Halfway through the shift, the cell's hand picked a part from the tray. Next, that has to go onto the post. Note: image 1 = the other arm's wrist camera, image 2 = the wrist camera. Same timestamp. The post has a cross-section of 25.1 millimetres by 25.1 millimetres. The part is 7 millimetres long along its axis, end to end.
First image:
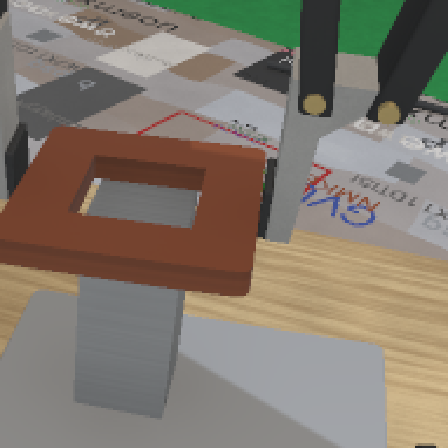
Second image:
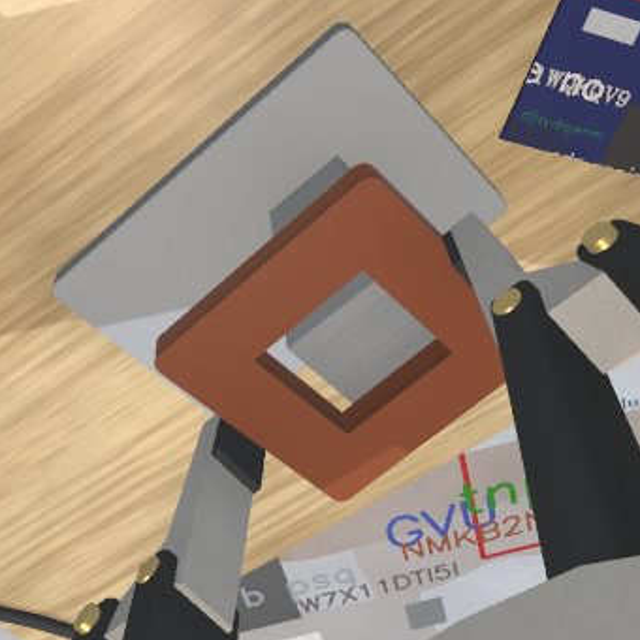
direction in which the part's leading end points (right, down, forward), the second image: [-0.10, -0.42, 0.90]
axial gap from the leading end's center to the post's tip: 2.1 mm
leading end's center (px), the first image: [139, 213]
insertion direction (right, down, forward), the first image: [-0.03, 0.89, 0.46]
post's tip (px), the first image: [142, 205]
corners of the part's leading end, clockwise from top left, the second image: [150, 343], [364, 156], [536, 329], [336, 481]
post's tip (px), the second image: [370, 347]
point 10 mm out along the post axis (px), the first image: [145, 170]
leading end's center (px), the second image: [348, 336]
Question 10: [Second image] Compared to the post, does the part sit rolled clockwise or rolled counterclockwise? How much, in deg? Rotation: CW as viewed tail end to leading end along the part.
counterclockwise, 1°
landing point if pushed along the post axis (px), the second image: [347, 329]
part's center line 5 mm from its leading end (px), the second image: [353, 351]
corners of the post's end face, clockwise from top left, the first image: [104, 173], [198, 188], [184, 240], [81, 223]
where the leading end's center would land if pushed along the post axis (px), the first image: [138, 220]
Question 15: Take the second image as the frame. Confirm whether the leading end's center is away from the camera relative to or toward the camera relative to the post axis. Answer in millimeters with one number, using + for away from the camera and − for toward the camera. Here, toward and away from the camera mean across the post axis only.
-6.1
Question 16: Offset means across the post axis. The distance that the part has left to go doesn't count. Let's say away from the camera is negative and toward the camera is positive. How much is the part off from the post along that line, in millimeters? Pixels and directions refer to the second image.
+6.1 mm
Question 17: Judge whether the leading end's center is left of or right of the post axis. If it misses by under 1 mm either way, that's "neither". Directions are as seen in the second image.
left
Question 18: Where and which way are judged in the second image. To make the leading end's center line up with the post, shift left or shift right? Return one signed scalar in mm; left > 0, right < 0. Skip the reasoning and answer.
-3.7
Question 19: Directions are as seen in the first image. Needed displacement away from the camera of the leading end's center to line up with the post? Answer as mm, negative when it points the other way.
7.2
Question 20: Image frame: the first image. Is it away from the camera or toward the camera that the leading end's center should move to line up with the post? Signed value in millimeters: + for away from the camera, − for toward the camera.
7.2
